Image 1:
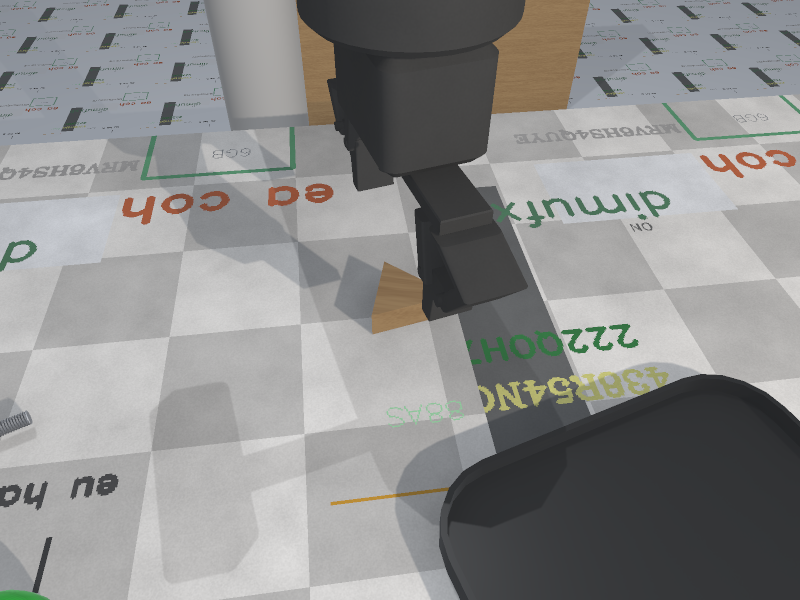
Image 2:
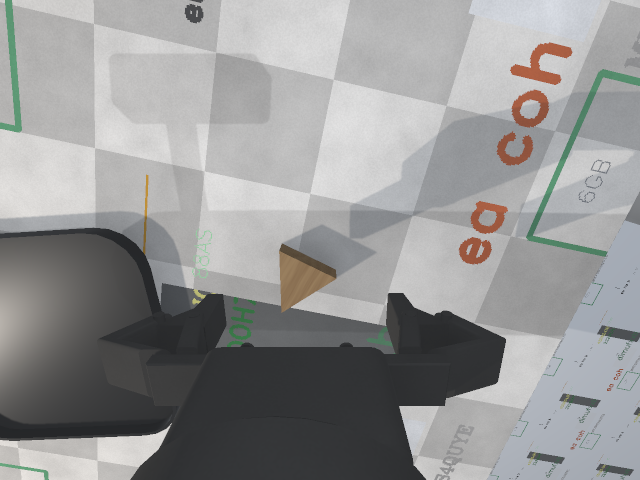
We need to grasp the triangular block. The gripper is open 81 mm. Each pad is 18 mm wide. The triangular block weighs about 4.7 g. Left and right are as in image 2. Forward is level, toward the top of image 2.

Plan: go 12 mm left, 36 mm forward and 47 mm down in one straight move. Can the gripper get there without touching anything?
No.
